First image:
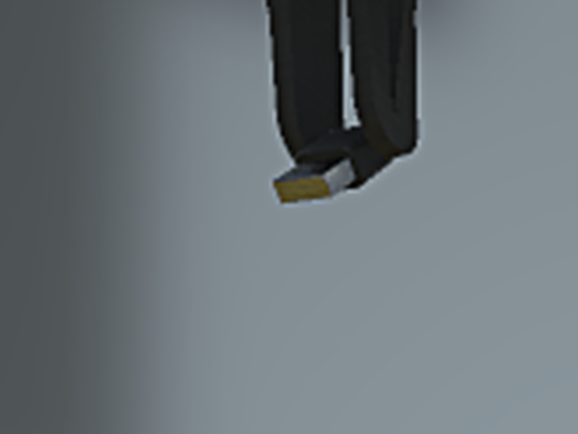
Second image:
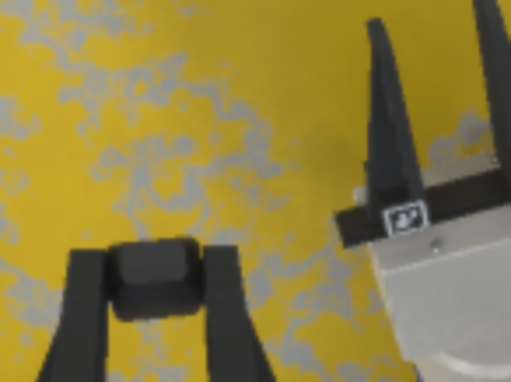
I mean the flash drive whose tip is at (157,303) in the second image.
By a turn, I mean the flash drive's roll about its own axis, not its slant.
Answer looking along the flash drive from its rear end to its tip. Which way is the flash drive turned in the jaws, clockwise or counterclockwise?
counterclockwise

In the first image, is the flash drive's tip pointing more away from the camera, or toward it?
toward
